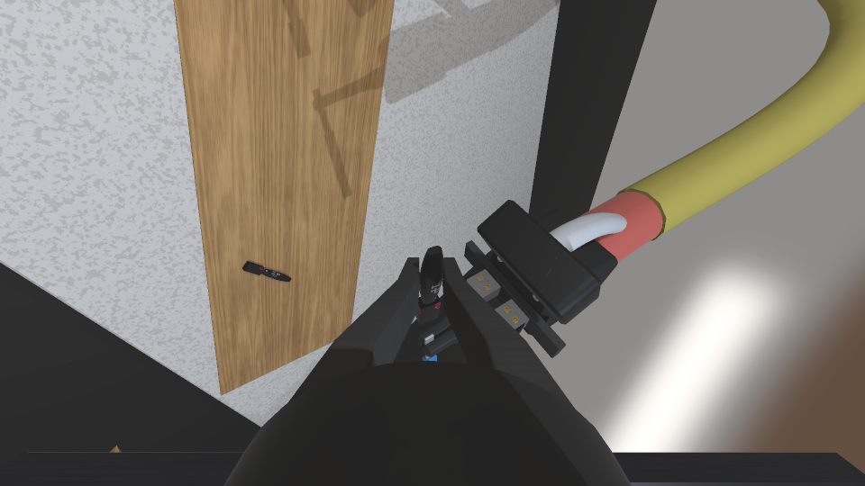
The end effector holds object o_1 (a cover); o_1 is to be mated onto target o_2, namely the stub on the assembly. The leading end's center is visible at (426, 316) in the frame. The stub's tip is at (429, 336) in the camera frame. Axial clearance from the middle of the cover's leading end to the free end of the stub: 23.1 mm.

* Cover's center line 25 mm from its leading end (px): (428, 296)
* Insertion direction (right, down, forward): [0.00, 0.61, 0.79]
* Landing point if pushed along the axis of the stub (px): (427, 333)
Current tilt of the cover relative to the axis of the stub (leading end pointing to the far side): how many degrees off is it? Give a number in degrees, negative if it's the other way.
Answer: 3
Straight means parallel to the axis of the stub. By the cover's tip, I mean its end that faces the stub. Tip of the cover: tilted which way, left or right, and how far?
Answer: 3° to the left
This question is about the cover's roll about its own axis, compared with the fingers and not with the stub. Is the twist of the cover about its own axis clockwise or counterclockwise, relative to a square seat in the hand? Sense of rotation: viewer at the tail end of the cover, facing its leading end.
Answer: Counterclockwise
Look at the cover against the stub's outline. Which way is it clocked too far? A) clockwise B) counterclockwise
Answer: A
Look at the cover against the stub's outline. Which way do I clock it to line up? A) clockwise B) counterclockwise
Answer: B
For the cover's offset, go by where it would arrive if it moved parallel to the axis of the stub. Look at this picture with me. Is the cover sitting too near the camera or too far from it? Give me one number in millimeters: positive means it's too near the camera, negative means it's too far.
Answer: -2.1 mm
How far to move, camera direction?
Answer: 2.1 mm toward the camera.
